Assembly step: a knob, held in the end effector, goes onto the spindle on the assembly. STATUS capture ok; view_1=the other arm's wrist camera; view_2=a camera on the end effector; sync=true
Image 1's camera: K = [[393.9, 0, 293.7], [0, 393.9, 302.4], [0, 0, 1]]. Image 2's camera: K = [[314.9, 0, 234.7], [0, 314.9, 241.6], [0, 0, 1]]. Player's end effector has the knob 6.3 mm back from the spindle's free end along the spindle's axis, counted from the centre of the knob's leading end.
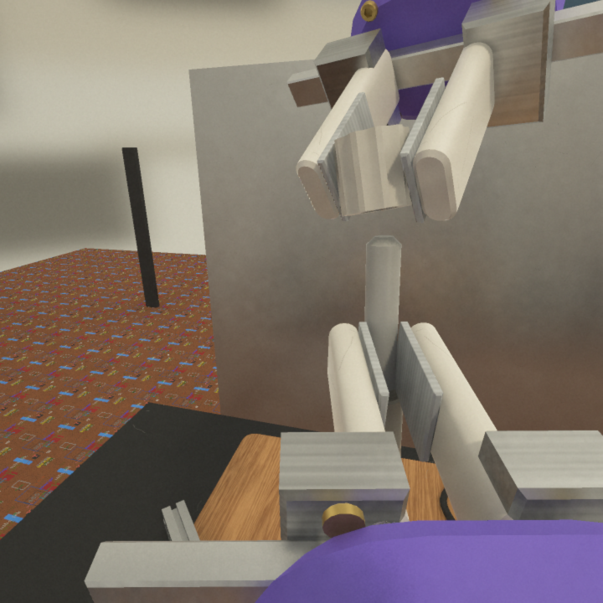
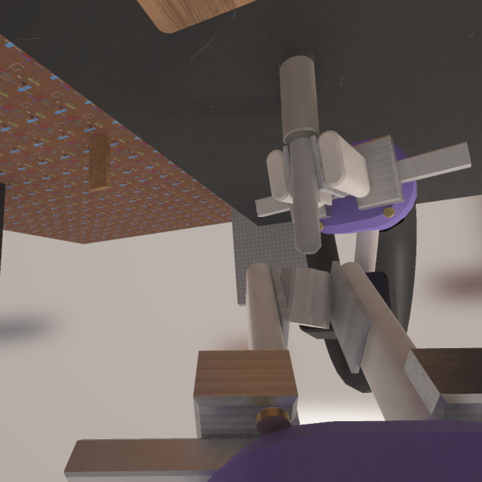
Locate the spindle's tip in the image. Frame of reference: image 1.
(383, 236)

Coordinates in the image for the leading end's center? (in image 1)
(378, 210)

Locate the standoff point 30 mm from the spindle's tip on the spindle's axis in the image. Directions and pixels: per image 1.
(388, 100)

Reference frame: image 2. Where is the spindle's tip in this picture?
(308, 253)

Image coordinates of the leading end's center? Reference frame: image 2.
(306, 272)

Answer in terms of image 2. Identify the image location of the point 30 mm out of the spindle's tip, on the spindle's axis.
(314, 348)

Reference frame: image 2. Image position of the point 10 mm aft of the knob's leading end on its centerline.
(303, 303)

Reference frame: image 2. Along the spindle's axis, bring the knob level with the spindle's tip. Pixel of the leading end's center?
(305, 254)

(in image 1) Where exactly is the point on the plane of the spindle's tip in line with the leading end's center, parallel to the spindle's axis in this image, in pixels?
(377, 236)

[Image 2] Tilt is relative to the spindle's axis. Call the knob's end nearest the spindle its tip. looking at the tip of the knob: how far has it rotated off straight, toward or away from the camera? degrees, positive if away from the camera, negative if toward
+3°

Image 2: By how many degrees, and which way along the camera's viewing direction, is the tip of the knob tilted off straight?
3° away from the camera

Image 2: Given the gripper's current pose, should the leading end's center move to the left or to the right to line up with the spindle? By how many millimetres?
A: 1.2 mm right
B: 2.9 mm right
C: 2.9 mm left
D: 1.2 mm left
A

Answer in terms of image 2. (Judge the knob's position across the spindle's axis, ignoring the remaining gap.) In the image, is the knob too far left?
Yes

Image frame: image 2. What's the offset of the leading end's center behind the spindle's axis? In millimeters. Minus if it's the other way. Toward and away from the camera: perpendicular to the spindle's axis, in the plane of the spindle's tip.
1.6

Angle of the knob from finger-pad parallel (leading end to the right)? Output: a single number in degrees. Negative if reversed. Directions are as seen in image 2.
10

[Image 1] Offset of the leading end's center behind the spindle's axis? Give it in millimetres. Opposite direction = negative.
-1.4

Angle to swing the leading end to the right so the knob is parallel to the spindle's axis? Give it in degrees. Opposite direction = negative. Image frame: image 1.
-8
